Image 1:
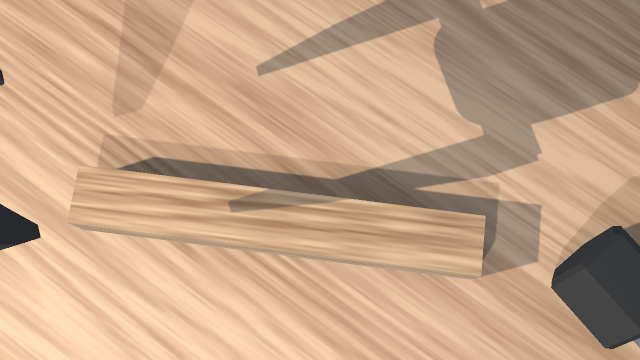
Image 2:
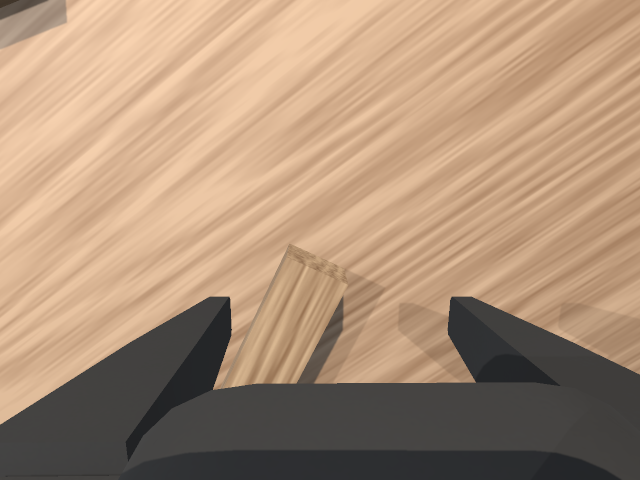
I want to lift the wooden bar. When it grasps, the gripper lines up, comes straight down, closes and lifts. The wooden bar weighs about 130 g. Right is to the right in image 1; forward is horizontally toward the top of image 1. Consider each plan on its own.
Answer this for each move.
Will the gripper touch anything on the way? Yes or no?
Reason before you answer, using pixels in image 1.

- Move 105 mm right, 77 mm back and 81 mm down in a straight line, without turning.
Path of the gripper's tip: (7, 157) to (241, 323)
Height above the table: 93 mm to 12 mm
After 125 mm, a finger hits the wooden bar at (193, 223).
Answer: Yes

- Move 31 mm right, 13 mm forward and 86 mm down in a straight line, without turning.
Path of the gripper's tip: (7, 157) to (125, 171)
Height above the table: 93 mm to 7 mm
After 72 mm, a finger hits the wooden bar at (128, 225).
Answer: Yes
